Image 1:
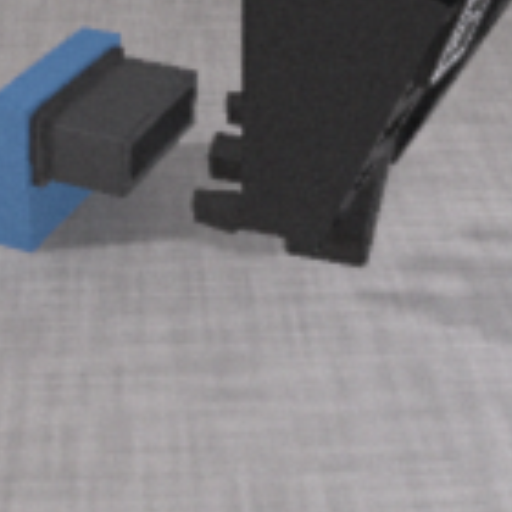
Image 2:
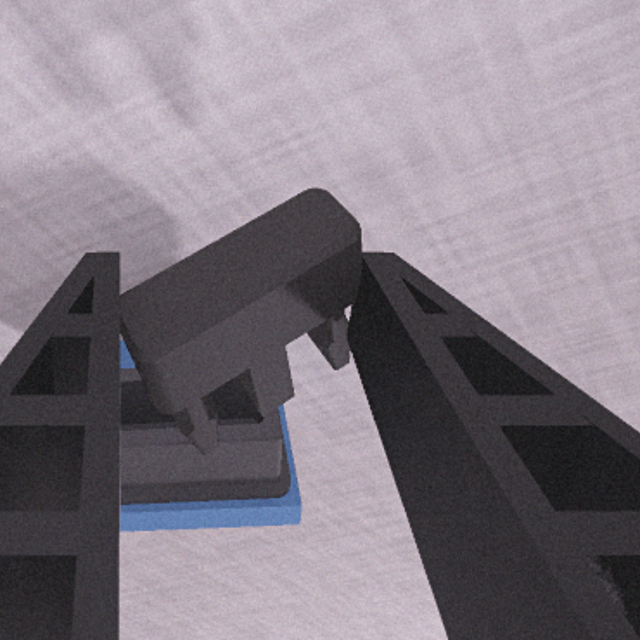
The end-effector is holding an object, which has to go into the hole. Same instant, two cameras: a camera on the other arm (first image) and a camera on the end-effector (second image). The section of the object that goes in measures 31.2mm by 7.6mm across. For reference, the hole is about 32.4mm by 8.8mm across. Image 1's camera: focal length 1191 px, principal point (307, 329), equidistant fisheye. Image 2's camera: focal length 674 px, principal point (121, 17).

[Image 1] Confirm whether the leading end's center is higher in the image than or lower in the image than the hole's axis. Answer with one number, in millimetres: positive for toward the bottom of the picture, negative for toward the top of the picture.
2.5
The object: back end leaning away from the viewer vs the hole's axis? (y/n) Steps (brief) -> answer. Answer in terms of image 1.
If it were straight, the object would be seen about 71° from end-on
It's seen about 78° from end-on
Its back end leans 78 - 71 = 7° away from the viewer, so its leading end points toward the viewer
Final answer: Yes
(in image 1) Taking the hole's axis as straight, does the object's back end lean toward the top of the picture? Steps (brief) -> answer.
Leading end at (211, 154)
30 mm back along its center line: (361, 180)
If it were straight, that would be at (356, 188)
The difference has a component of 8.9 px toward the top of the picture
At about 5.18 px/mm, that's 8.9 / 5.18 = 1.7 mm
Its back end leans asin(1.7 / 30) = 3° that way, so its leading end points toward the bottom of the picture
Final answer: Yes
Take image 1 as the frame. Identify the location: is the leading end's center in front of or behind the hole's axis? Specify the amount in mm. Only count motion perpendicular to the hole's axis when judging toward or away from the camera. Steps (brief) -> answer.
Image 1: leading end at (211, 154), hole at (162, 131)
Image 2: leading end at (265, 386), hole at (175, 402)
Let g be the gap along the axis, d the offset away from image 1's camera, and s the offset downward in image 1
s ≈ 2.5 mm
In image 1 it looks 10.5 mm out along the axis: 0.93 g + 0.36 d = 10.5
In image 2 it looks 14.9 mm across the axis (right is positive): -0.82 d + 0.58 s = 14.9
Solving: g = 17.6 mm, d = -16.4 mm
Final answer: 16.4 mm in front
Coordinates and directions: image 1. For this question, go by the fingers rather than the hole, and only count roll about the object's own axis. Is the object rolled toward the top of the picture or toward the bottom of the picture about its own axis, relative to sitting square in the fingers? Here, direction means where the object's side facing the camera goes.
Down
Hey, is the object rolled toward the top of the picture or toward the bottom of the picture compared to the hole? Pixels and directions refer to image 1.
Down
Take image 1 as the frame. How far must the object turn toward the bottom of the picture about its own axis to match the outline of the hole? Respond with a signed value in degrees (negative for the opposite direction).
-24
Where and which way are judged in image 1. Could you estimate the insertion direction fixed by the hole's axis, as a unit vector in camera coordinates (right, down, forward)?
[-0.94, -0.25, 0.21]
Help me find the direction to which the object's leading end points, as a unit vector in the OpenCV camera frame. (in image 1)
[-0.98, -0.19, 0.11]
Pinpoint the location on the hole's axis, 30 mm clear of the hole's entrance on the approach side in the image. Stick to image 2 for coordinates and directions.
(162, 315)
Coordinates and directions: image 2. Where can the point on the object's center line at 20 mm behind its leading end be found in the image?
(249, 321)
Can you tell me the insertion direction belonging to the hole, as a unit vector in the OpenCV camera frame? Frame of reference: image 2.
[0.11, 0.80, 0.59]
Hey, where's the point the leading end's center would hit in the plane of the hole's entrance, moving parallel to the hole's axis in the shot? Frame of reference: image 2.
(264, 434)
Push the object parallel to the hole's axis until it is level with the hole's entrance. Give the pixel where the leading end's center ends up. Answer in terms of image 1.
(131, 136)
